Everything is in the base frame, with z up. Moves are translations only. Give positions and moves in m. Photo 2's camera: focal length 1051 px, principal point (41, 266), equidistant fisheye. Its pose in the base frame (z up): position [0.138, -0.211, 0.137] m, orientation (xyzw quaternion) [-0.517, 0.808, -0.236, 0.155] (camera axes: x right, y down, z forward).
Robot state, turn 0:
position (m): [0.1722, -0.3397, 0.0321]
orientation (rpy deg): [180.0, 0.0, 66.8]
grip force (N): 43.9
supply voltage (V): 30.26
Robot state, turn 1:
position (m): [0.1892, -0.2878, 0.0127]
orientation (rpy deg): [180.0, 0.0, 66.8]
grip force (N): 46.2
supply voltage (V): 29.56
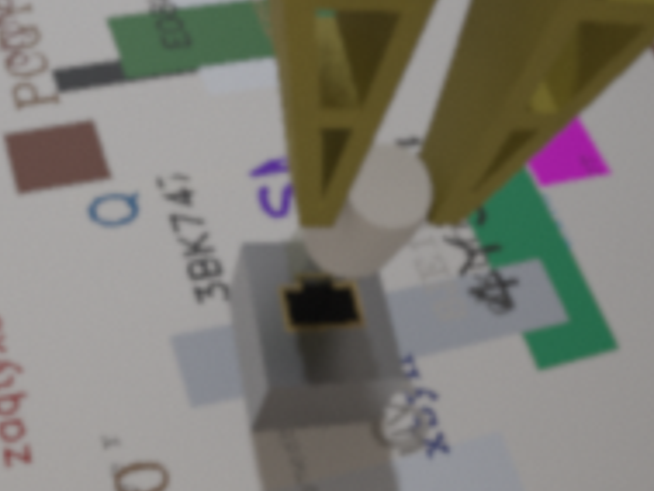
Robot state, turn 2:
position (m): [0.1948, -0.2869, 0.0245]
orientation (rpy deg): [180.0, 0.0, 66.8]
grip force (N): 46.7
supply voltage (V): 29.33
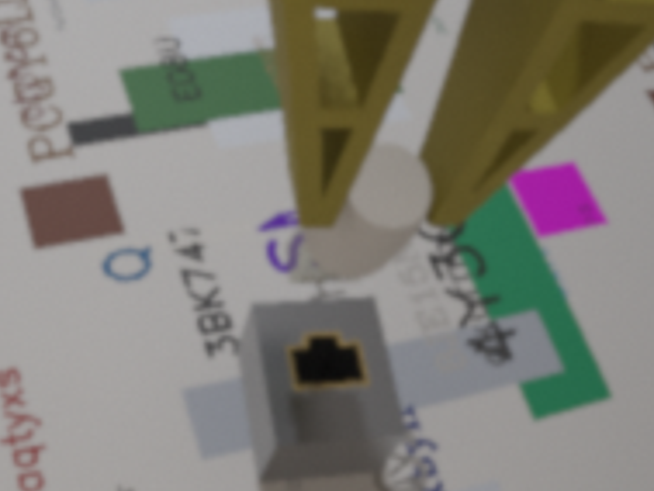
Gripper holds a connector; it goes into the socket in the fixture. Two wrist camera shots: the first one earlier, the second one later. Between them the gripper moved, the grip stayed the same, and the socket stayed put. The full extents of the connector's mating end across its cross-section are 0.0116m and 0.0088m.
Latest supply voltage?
29.33 V
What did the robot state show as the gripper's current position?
[0.1948, -0.2869, 0.0245]
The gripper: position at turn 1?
[0.1892, -0.2878, 0.0127]
